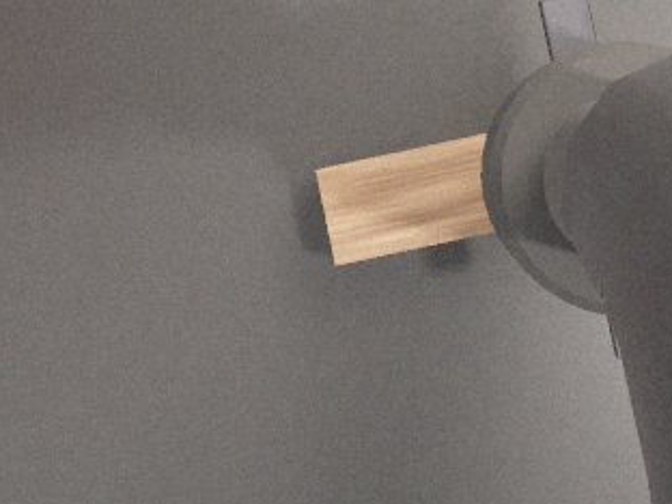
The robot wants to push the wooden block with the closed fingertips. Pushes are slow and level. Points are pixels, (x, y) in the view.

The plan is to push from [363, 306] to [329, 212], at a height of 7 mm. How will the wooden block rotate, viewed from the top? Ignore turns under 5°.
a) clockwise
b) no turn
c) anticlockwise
a
